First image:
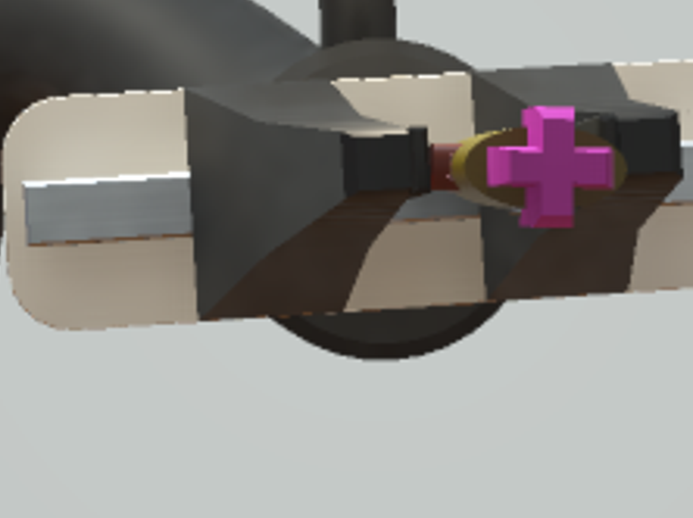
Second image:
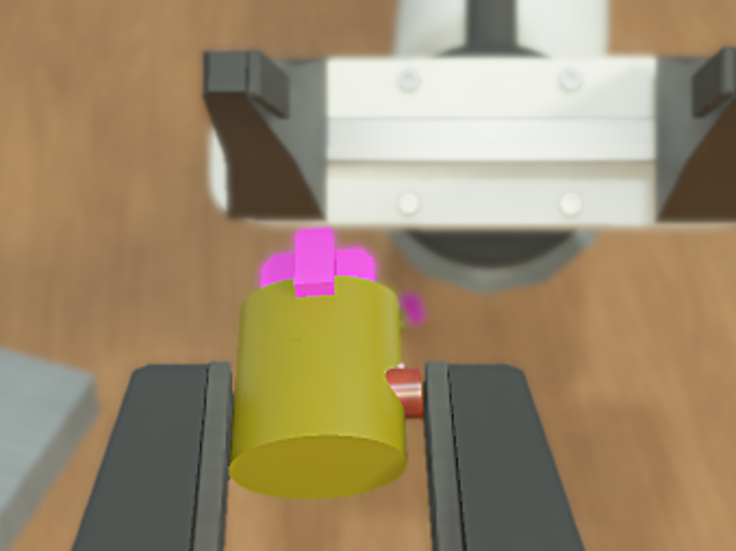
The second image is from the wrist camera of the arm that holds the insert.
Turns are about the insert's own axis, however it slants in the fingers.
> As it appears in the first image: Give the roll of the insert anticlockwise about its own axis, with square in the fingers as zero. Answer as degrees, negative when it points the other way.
-5

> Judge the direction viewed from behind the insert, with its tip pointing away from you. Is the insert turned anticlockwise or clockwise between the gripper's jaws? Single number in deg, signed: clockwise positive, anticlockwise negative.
-5
